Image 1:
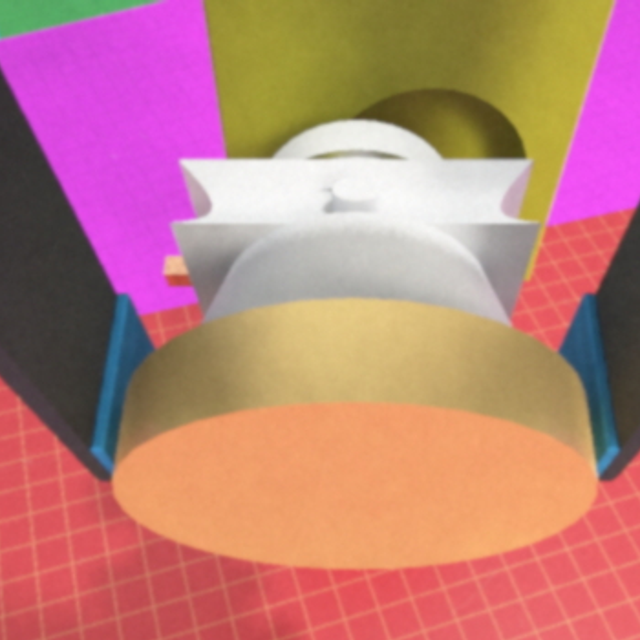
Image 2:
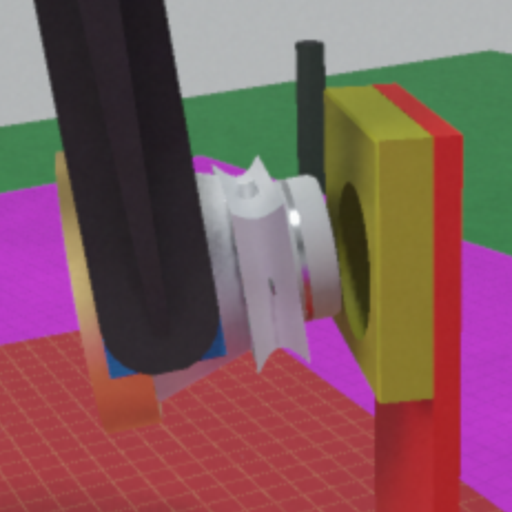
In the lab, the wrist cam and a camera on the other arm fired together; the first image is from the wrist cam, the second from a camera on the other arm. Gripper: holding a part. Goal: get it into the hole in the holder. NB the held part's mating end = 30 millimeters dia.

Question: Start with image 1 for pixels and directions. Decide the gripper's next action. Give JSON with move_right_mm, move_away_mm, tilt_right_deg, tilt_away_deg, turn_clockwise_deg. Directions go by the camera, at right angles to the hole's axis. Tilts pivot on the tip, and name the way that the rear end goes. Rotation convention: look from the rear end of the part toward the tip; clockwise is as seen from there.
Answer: {"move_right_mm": 10.4, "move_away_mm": 1.7, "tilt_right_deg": 2, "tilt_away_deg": -7, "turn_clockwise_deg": 0}
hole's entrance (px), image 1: (424, 183)
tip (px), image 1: (357, 195)
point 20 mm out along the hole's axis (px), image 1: (433, 276)
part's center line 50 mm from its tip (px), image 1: (356, 503)
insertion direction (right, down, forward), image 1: [-0.03, -0.85, 0.53]
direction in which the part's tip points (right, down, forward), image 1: [0.00, -0.91, 0.42]
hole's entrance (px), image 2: (353, 260)
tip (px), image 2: (326, 244)
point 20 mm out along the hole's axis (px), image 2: (255, 268)
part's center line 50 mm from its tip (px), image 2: (86, 291)
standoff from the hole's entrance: 3.6 mm
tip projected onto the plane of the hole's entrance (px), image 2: (343, 243)
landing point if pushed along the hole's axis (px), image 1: (357, 180)
